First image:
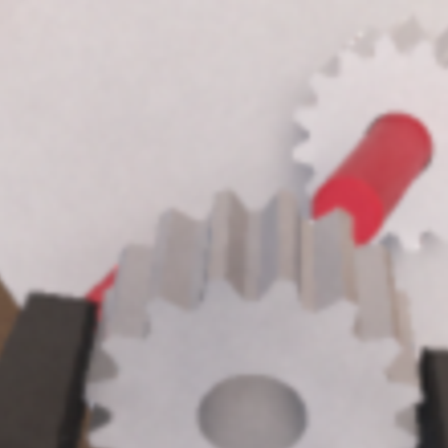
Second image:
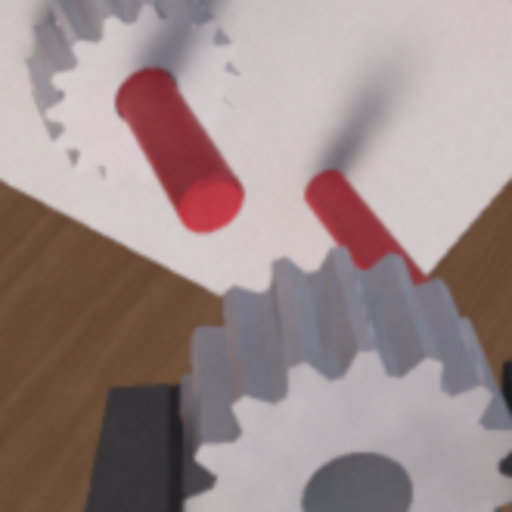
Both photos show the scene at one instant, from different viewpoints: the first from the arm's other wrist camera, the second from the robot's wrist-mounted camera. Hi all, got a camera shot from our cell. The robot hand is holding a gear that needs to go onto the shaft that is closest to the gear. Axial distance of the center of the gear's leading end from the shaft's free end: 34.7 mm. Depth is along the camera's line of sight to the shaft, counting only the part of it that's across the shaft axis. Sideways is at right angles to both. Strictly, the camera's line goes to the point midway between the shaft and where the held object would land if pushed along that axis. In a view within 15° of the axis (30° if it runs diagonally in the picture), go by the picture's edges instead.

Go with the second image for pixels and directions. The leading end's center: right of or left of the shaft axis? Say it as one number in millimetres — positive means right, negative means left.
+1.3
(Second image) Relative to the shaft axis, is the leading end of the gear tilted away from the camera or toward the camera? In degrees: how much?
15° away
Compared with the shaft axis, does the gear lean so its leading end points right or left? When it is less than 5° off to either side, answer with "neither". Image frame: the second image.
right
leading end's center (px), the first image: (255, 320)
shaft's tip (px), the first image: (345, 214)
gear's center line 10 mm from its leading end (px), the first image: (253, 374)
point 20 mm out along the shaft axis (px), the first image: (303, 269)
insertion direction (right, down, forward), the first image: [0.32, -0.38, 0.87]
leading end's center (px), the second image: (331, 377)
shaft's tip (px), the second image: (214, 207)
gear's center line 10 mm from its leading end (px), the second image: (345, 442)
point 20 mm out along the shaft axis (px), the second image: (271, 300)
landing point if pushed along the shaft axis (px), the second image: (221, 201)
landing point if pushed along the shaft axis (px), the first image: (336, 218)
